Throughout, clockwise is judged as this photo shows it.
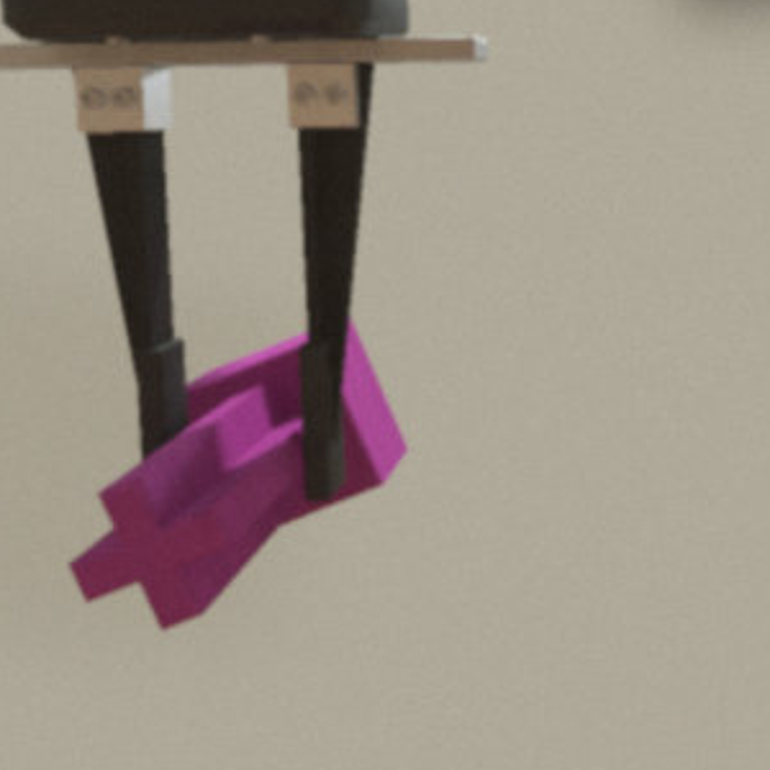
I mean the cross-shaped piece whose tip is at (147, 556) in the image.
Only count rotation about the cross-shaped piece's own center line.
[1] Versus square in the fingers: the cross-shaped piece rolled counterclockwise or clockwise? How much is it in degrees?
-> 20° counterclockwise
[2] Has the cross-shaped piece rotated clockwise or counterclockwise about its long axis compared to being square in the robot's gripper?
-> Counterclockwise
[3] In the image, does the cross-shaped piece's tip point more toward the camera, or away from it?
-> Toward
